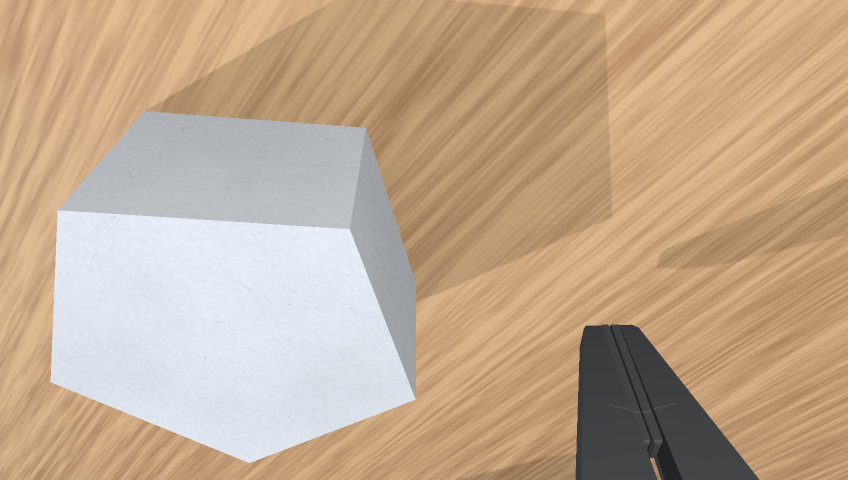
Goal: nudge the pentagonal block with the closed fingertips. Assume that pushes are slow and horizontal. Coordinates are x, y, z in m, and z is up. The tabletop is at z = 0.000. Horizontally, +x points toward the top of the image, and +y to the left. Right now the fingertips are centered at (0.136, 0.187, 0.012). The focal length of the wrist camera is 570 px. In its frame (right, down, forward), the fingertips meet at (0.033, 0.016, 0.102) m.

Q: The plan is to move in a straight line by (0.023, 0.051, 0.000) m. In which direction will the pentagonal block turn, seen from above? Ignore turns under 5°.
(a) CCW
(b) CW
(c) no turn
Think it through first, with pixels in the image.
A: The push goes from (607, 332) to (305, 233).
In the image, it goes mostly left.
The center of mass is at (251, 288). Projected to the push's height, it's at (253, 282).
The push's line passes above the center of mass.
Pushing left, above the center of mass, turns it counterclockwise.
Answer: a

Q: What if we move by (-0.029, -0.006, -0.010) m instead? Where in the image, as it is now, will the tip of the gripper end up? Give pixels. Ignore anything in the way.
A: (598, 386)
